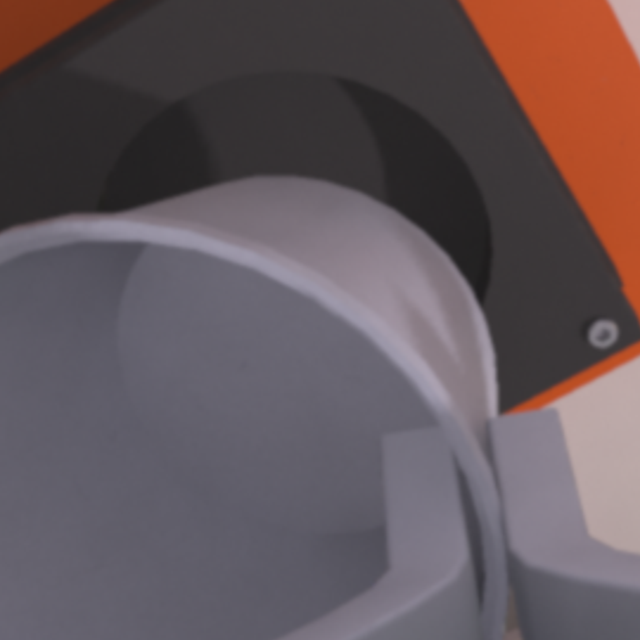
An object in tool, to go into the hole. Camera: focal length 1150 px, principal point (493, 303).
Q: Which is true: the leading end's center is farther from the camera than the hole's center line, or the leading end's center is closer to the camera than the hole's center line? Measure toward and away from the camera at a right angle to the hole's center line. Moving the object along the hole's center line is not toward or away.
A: farther
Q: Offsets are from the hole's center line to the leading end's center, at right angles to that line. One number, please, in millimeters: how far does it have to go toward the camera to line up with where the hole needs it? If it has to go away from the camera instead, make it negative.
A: +6.4 mm
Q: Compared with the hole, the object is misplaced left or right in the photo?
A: Right
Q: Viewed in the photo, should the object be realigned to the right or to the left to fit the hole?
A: Left
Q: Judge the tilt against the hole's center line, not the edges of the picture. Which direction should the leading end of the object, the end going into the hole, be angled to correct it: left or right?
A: left
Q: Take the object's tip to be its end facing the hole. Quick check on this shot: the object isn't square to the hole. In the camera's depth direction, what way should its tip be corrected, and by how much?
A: Toward the camera, 5.0°
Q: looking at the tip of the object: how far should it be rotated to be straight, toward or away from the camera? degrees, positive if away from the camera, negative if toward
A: -5.0°
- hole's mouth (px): (297, 261)
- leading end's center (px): (300, 367)
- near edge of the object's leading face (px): (318, 180)
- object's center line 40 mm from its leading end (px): (174, 536)
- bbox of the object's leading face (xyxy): [113, 176, 494, 535]
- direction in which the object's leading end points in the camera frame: [0.17, -0.38, 0.91]
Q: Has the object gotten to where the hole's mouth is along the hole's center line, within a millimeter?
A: no
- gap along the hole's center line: 18.1 mm
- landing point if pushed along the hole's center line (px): (304, 300)
